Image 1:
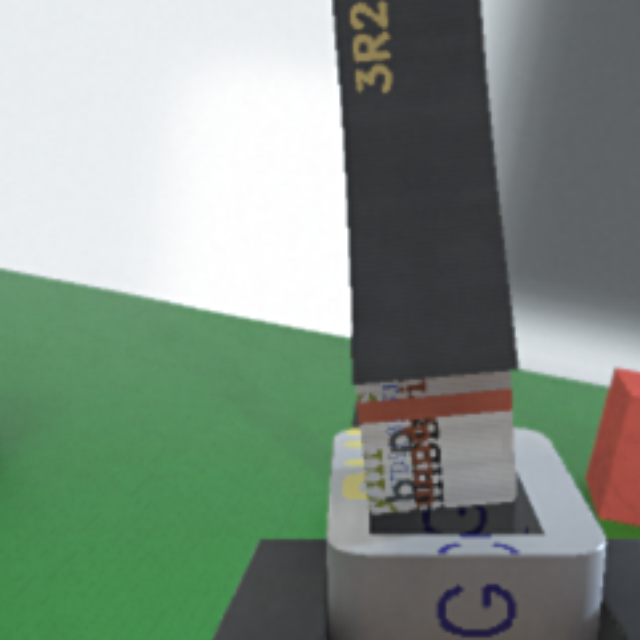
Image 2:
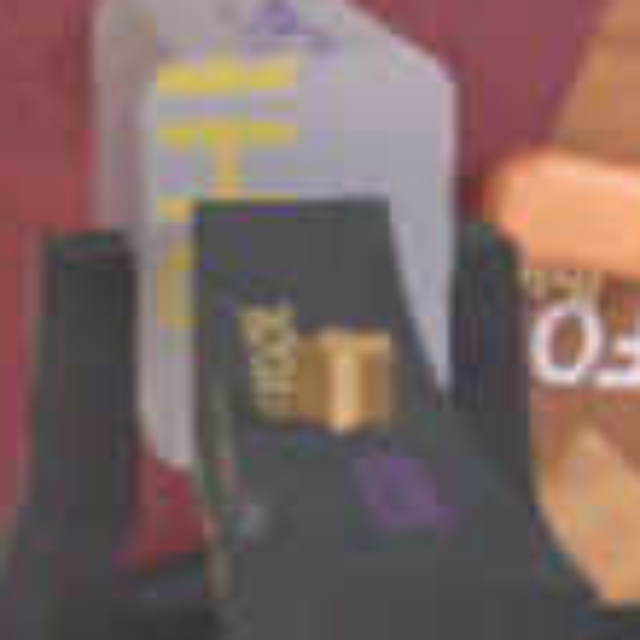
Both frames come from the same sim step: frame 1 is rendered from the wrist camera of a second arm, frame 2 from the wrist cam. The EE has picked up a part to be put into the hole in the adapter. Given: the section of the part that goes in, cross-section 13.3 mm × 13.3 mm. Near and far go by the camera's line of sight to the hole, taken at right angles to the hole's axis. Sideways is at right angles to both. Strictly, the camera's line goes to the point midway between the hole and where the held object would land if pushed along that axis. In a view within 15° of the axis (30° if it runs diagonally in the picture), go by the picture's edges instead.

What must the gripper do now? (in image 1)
Swing the part's tail end 6° to the right, pivoting on its leading end. Shift the part 1.3 mm to the right and 2.6 mm nearer to the camera. Then guide it straight in.
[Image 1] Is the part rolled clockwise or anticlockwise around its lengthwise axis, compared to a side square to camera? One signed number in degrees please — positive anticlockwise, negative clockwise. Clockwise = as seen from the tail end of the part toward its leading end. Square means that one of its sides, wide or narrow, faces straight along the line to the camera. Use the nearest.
3
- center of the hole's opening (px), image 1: (449, 500)
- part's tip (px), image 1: (436, 481)
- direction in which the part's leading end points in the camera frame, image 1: [0.10, 0.95, 0.30]
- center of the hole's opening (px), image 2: (287, 328)
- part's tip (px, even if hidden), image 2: (277, 297)
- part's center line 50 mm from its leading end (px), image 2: (334, 538)
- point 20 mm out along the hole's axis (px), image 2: (335, 410)
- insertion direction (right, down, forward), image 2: [-0.09, -0.24, 0.97]
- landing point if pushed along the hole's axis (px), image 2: (275, 294)
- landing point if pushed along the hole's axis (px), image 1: (436, 489)
